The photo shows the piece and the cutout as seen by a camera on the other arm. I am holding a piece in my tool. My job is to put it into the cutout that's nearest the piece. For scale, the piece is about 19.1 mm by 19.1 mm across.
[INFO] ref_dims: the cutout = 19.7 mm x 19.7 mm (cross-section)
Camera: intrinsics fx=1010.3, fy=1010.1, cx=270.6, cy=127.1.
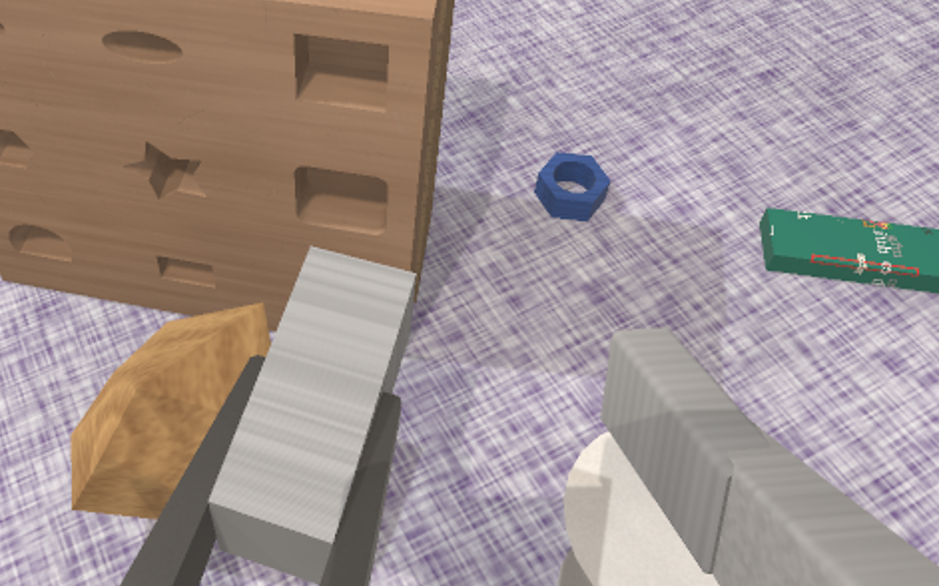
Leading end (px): (361, 290)
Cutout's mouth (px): (340, 74)
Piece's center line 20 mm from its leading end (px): (328, 385)
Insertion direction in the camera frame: [0.24, -0.72, 0.65]
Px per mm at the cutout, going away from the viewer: 3.3
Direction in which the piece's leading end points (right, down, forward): [0.34, -0.70, 0.63]
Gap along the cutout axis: 48.0 mm
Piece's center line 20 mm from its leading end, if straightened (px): (340, 388)
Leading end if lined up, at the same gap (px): (288, 258)
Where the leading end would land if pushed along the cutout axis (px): (402, 102)
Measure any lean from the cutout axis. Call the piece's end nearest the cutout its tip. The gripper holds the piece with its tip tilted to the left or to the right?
The tip is tilted to the right.
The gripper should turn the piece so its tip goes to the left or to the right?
So the tip goes to the left.
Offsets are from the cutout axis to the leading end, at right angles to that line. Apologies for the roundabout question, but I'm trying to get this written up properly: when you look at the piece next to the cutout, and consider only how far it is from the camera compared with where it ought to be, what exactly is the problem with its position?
It's too far from the camera
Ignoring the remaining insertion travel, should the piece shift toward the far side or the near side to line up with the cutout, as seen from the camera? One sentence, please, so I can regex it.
It should shift toward the near side.
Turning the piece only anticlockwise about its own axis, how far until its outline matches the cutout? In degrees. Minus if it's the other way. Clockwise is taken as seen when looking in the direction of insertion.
0
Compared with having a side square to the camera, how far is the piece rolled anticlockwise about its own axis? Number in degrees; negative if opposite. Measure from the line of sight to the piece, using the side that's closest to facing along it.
10
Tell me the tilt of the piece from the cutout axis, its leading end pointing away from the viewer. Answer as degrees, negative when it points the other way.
-1
